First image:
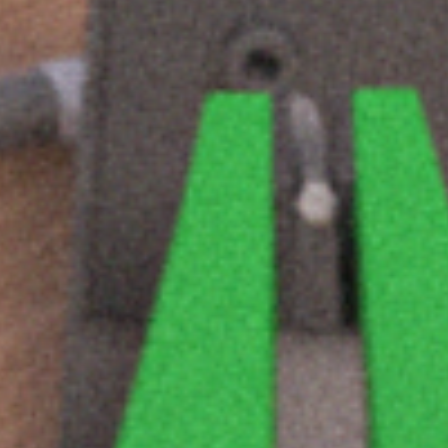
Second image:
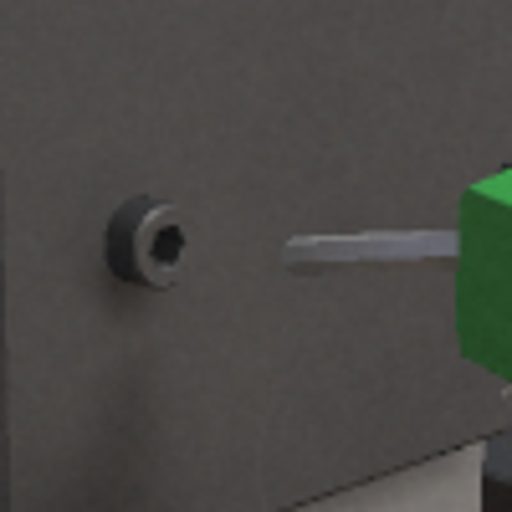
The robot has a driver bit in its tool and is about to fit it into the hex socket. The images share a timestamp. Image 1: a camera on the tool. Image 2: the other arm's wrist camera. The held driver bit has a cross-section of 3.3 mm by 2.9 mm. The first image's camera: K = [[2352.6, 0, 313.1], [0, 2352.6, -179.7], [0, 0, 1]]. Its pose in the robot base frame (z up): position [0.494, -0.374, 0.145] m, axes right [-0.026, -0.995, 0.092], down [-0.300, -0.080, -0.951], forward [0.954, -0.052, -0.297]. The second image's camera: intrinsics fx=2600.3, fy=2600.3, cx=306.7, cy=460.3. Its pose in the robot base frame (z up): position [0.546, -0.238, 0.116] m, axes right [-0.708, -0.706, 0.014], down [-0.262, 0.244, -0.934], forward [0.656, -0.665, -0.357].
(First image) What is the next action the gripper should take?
Swing the driver bit's back end 14° further from the camera, pivoting on its tip. Roll it 7° clockwise, as seen from its back end. Shift the driver bit 3.4 mm to the left and 0.8 mm further from the camera. Then slide it straight in.
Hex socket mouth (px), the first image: [260, 68]
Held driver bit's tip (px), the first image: [298, 111]
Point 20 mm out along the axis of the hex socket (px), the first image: [261, 158]
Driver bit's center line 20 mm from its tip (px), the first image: [307, 154]
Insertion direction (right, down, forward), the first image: [-0.03, -0.30, 0.95]
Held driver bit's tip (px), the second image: [292, 256]
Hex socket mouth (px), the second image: [168, 248]
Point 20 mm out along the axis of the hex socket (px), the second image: [334, 299]
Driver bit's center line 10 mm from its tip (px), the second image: [377, 253]
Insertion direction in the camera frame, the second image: [-0.71, -0.26, 0.66]
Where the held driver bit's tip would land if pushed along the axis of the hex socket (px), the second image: [196, 228]
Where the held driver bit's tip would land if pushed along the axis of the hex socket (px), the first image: [295, 60]
